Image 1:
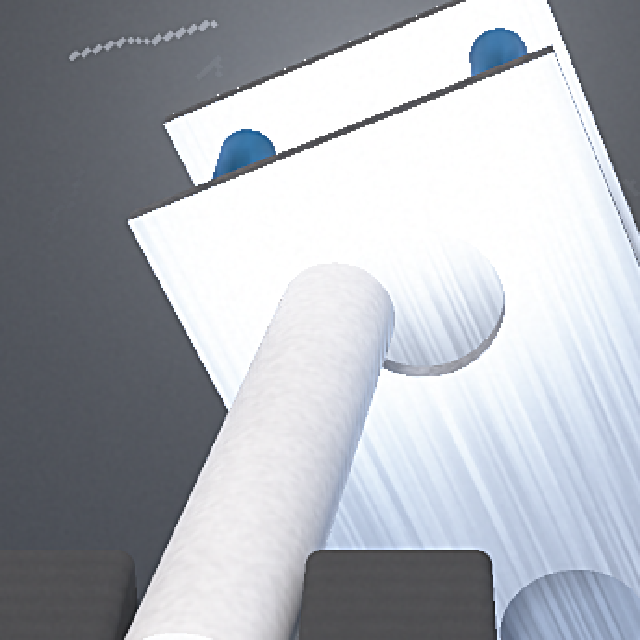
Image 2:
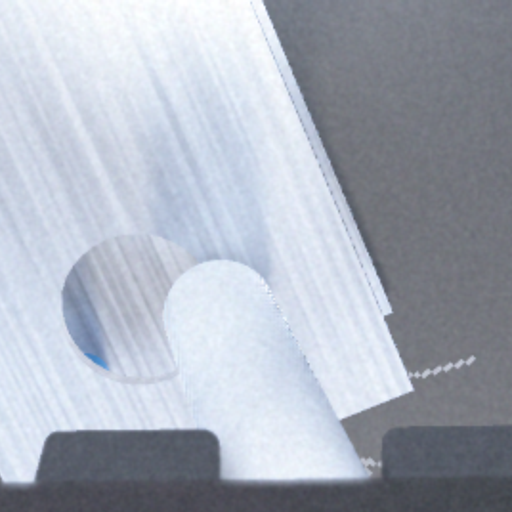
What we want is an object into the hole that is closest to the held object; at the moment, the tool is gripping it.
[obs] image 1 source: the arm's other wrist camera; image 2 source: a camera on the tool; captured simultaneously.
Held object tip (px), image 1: [339, 309]
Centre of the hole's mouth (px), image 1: [423, 305]
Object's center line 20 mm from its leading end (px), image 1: [290, 437]
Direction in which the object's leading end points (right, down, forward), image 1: [0.13, -0.45, 0.88]
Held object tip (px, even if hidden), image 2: [218, 311]
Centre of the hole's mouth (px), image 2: [138, 310]
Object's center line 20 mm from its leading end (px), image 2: [251, 391]
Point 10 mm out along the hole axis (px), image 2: [132, 348]
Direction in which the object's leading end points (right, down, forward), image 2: [-0.12, -0.36, 0.93]
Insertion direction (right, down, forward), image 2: [0.01, -0.37, 0.93]
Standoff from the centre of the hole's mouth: 1 mm
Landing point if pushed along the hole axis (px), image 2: [218, 308]
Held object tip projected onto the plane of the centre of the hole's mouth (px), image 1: [339, 306]
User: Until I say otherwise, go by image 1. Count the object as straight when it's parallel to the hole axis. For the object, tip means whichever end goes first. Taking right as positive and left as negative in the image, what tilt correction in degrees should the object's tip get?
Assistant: -7.3°
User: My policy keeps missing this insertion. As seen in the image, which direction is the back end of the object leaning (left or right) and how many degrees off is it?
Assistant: Left, 7.3 degrees
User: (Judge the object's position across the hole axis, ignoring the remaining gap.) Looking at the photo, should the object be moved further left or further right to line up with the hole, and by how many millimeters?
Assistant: Further right, 6 mm
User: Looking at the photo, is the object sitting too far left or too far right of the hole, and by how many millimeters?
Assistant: Too far left, 6 mm
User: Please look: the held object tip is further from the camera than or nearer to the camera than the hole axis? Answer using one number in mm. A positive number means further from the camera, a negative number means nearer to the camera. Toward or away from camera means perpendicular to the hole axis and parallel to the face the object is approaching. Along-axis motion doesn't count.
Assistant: 0
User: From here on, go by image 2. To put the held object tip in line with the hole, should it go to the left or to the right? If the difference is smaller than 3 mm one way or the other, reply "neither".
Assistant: Left
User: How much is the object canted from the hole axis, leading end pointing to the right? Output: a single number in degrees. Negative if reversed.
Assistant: -7.2
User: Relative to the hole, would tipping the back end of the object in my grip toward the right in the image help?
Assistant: No
